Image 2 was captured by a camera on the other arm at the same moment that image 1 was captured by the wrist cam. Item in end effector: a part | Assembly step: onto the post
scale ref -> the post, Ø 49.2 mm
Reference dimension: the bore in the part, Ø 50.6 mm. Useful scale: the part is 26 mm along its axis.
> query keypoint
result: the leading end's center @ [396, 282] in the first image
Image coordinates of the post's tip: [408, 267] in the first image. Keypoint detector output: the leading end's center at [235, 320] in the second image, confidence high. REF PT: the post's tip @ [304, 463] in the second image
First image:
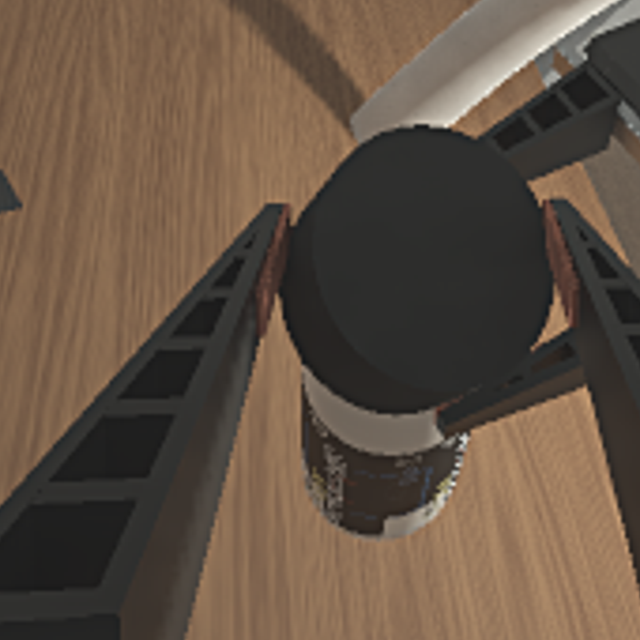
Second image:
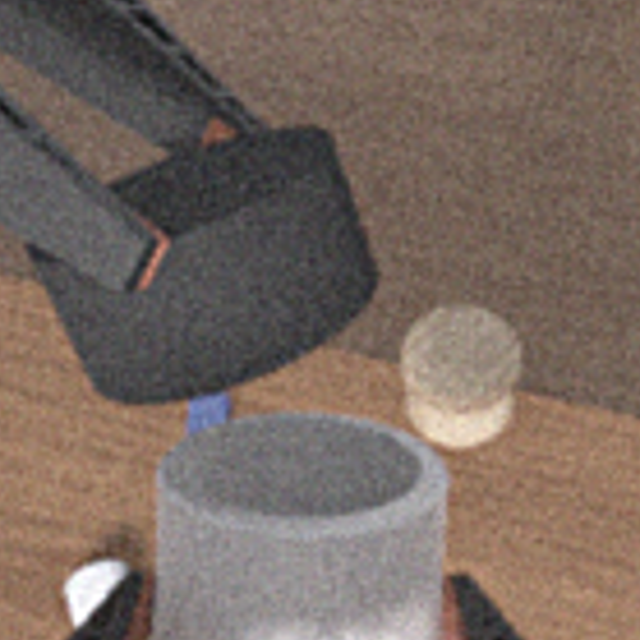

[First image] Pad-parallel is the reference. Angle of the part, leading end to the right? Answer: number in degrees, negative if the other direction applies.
-21
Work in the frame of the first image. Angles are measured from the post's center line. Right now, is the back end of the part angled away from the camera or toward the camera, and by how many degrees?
Toward the camera, 13 degrees
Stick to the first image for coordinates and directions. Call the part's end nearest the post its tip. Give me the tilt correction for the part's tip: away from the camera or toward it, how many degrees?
Toward the camera, 13°
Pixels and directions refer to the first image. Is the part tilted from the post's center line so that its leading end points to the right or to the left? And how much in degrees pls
18° left
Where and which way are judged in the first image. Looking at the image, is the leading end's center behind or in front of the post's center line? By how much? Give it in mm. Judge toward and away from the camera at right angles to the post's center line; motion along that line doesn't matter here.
18 mm in front
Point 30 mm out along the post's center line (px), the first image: [419, 195]
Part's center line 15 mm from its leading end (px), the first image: [422, 262]
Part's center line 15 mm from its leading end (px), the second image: [204, 244]
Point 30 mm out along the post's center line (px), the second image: [311, 293]
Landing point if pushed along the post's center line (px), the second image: [233, 434]
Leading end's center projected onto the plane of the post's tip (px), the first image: [390, 332]
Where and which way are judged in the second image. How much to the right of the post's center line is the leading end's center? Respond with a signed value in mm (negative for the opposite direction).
-13
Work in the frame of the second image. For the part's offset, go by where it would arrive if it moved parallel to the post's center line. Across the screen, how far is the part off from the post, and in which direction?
13 mm to the left
